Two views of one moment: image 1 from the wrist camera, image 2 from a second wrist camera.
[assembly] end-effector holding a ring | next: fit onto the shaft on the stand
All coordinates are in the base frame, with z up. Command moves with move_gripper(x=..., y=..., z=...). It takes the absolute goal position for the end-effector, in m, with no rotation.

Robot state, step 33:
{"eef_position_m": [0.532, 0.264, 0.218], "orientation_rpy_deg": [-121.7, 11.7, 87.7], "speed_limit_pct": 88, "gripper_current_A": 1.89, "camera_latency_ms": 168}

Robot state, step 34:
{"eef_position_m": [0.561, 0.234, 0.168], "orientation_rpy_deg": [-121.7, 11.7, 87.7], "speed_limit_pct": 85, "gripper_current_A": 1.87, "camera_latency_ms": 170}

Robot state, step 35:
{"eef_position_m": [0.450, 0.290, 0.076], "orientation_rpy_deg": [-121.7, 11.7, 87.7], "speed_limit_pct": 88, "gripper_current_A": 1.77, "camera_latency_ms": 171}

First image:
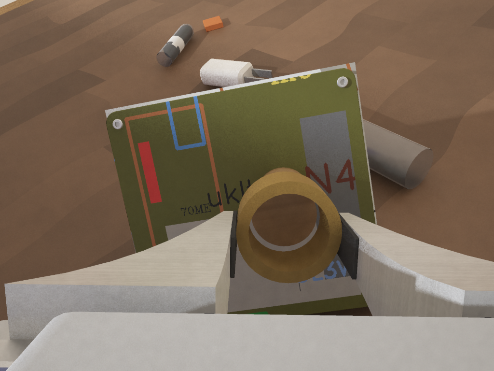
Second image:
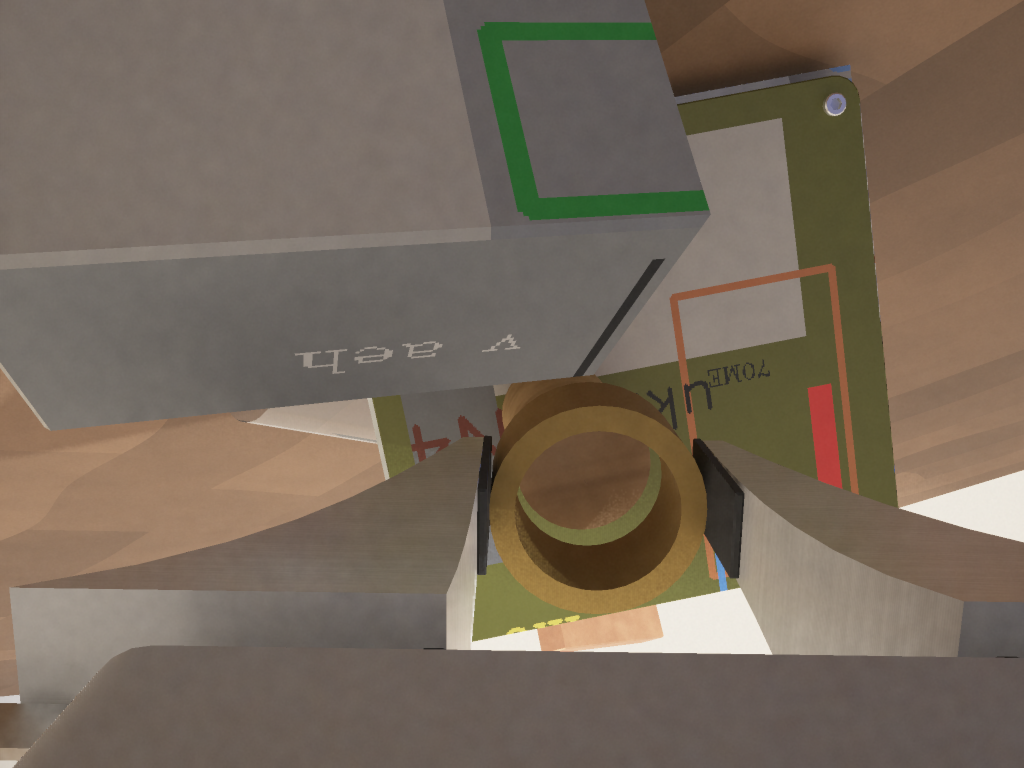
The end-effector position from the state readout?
[0.450, 0.290, 0.076]
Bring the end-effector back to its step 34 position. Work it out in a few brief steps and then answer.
Now at [0.450, 0.290, 0.076]
Move by [0.111, -0.056, 0.092]
x: 0.450 + 0.111 = 0.561
y: 0.290 - 0.056 = 0.234
z: 0.076 + 0.092 = 0.168
So: move_gripper(x=0.561, y=0.234, z=0.168)
